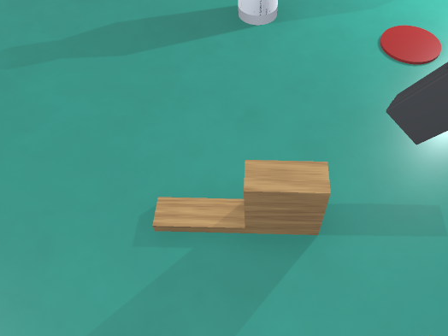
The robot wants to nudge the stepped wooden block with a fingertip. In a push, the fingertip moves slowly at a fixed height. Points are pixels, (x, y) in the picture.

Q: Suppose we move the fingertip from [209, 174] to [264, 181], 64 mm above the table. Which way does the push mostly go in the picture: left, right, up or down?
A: right

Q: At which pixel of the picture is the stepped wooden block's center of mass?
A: [270, 202]

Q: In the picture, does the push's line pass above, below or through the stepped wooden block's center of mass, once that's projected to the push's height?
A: Through it

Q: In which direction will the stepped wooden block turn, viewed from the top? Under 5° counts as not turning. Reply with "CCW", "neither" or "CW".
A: neither
